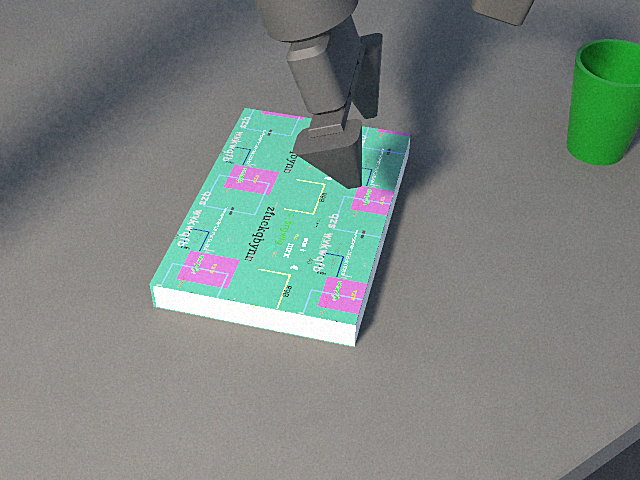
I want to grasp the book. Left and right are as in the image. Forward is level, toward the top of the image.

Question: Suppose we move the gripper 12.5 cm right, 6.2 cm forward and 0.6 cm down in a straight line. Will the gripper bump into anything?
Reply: No
